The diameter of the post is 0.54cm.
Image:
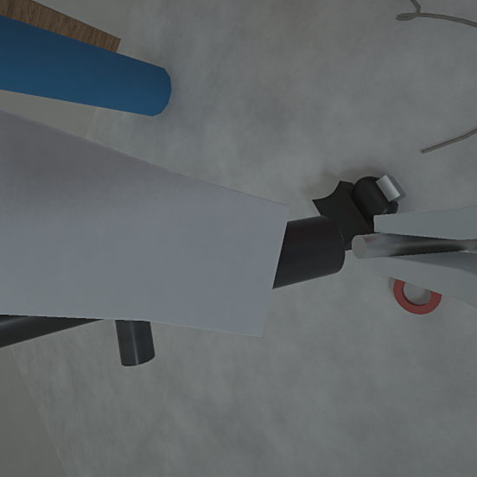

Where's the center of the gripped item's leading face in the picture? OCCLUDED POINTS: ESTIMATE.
(326, 244)

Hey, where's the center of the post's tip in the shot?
(358, 247)

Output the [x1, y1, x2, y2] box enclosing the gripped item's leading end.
[309, 215, 346, 273]

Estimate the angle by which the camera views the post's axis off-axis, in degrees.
54°

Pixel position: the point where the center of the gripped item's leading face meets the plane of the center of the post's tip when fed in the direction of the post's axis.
(361, 242)

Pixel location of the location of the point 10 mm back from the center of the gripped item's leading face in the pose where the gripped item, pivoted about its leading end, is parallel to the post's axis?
(285, 246)

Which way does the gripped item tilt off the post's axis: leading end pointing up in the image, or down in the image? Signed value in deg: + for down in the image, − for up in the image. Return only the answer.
-7

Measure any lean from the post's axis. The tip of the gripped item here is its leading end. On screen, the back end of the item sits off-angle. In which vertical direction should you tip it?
Up

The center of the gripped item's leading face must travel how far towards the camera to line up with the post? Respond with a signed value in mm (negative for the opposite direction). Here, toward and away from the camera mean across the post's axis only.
-1.1

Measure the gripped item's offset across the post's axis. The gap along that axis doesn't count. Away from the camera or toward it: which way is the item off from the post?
toward

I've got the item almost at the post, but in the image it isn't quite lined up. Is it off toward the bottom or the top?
top

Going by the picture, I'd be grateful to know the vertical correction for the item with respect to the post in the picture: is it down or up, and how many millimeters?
Down, 1.1 mm

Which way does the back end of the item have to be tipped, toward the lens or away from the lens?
Away from the lens

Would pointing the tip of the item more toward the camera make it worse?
No
